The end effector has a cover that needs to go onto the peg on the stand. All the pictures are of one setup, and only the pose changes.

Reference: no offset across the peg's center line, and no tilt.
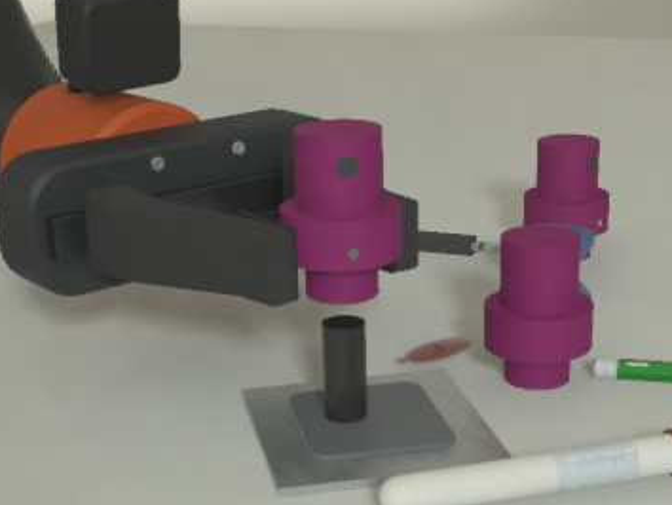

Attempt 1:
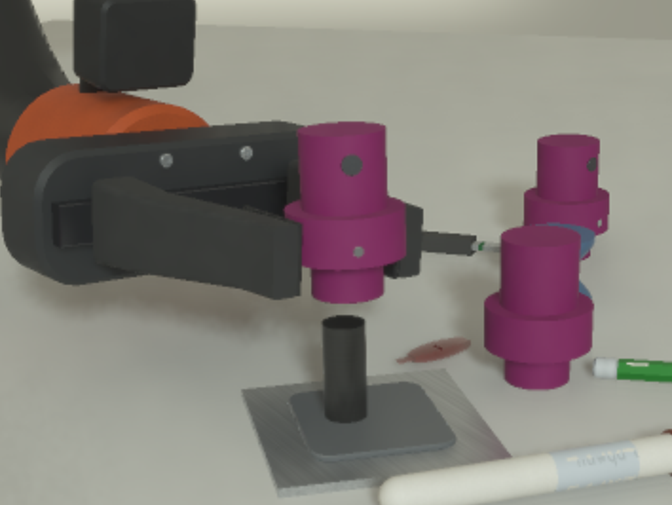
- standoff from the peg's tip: 8.5 mm

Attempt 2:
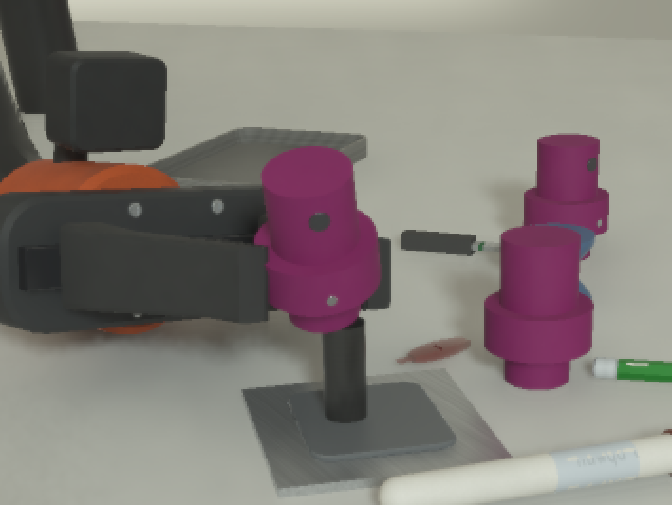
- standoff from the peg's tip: 4.1 mm

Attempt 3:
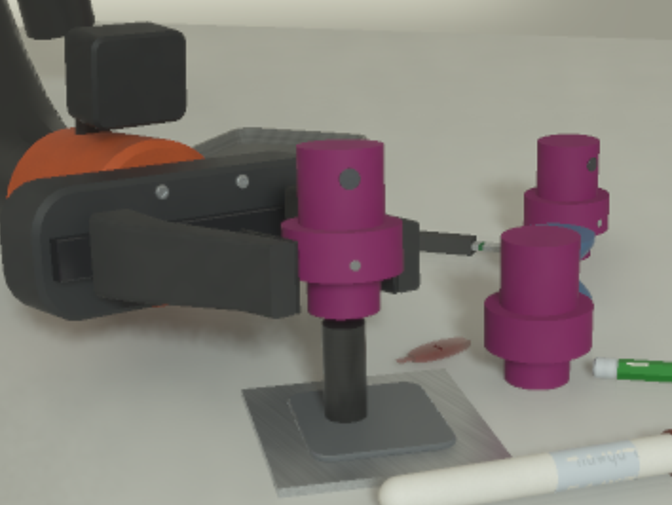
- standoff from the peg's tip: 4.0 mm

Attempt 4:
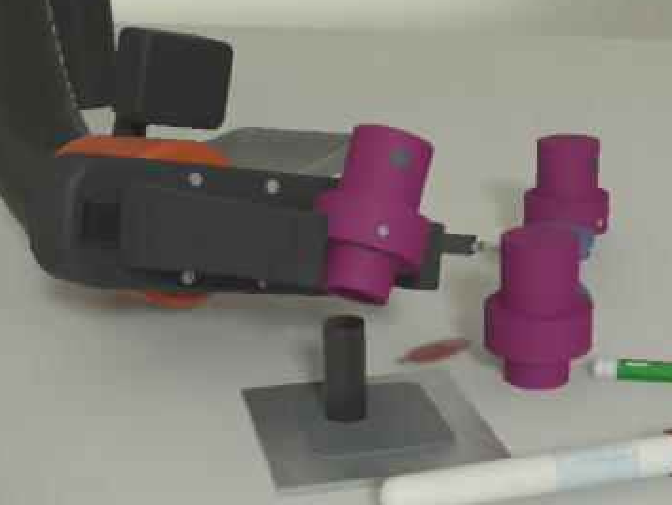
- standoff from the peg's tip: 7.7 mm

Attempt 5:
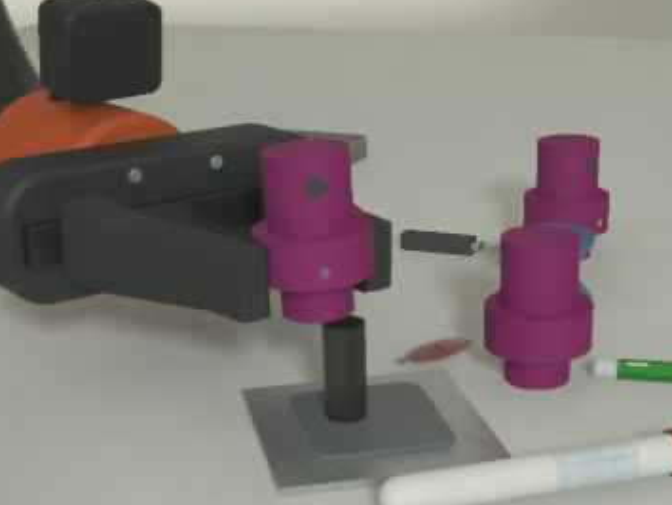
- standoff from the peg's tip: 3.5 mm
